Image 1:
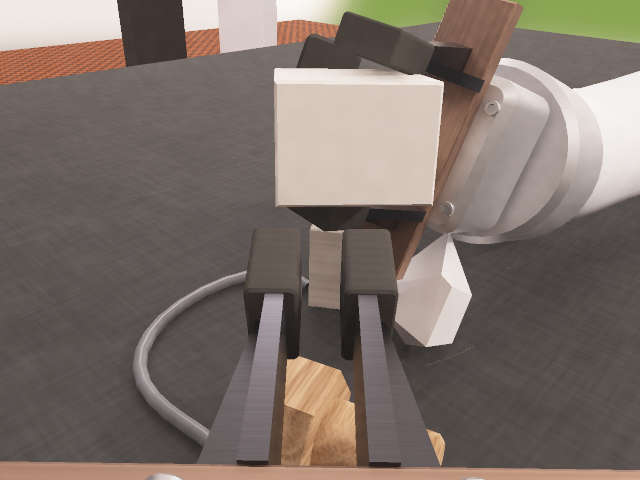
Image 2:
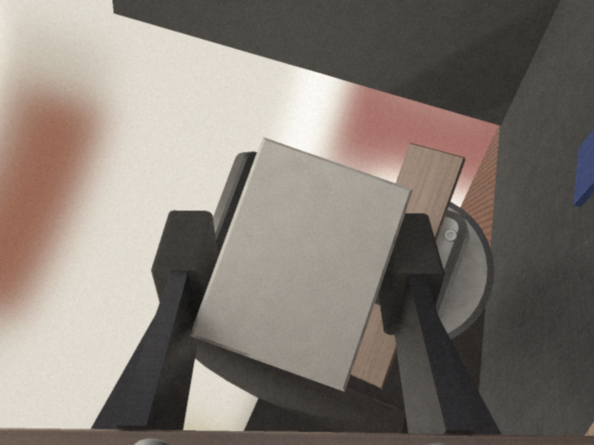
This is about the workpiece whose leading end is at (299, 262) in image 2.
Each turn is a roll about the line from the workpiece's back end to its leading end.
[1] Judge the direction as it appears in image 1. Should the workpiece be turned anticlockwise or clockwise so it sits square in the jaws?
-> Clockwise

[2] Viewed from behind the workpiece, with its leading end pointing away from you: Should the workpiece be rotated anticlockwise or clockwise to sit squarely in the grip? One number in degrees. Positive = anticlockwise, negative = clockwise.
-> 19

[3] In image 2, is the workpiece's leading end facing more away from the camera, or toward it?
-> Away
